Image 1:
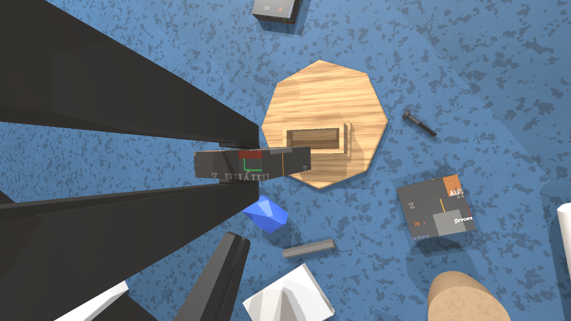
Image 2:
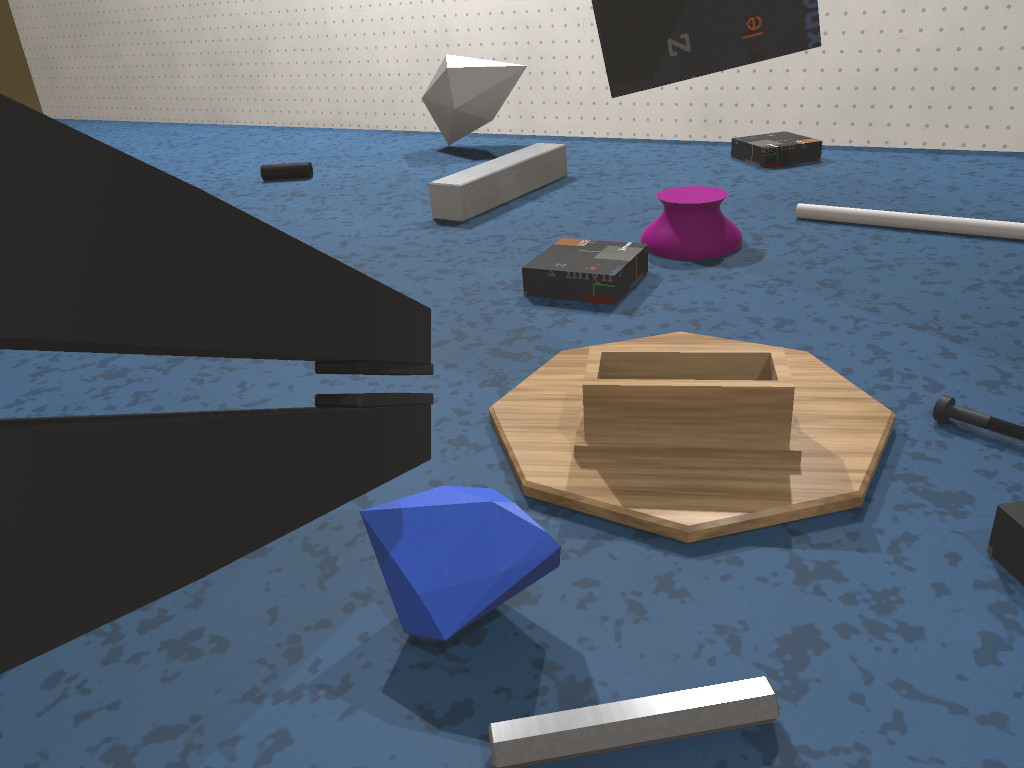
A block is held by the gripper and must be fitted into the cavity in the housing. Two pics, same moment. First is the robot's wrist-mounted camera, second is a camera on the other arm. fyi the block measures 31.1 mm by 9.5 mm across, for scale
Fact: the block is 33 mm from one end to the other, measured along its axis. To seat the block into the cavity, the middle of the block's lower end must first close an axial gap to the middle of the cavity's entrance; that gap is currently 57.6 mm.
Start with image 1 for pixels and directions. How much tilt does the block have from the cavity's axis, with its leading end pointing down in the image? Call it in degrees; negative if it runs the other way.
-7
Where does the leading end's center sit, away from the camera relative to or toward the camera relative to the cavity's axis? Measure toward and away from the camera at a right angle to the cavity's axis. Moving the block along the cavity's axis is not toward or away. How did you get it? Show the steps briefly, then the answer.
Image 1: leading end at (279, 158), cavity at (311, 139)
Image 2: leading end at (711, 66), cavity at (685, 365)
Let g be the gap along the axis, d the offset away from image 1's camera, and s the offset downward in image 1
s ≈ 12.2 mm
In image 1 it looks 11.5 mm out along the axis: 0.3 g + 0.95 d - 0.11 s = 11.5
In image 2 it looks 46.6 mm out along the axis: 0.9 g + 0.06 d - 0.42 s = 46.6
Solving: g = 57.8 mm, d = -4.7 mm
So: toward
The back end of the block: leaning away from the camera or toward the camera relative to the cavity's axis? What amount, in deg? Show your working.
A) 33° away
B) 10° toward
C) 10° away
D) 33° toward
Leading end at (279, 158)
30 mm back along its center line: (230, 164)
If it were straight, that would be at (243, 156)
The difference has a component of 12.8 px away from the camera
At about 2.54 px/mm, that's 12.8 / 2.54 = 5.0 mm
Its back end leans asin(5.0 / 30) = 10° that way, so its leading end points toward the camera
So: C
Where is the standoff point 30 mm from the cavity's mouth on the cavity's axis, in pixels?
(295, 134)
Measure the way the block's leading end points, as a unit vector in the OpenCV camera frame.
[0.54, -0.09, 0.84]
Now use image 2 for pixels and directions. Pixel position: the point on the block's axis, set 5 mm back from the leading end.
(706, 33)
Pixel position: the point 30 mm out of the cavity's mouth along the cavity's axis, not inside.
(688, 219)
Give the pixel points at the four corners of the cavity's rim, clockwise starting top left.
(601, 352), (770, 352), (778, 380), (597, 378)
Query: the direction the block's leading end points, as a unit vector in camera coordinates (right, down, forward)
[0.27, 0.84, 0.48]
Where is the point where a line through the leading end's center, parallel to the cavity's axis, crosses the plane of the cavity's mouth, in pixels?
(700, 395)
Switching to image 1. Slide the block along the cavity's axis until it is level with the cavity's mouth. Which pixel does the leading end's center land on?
(315, 159)
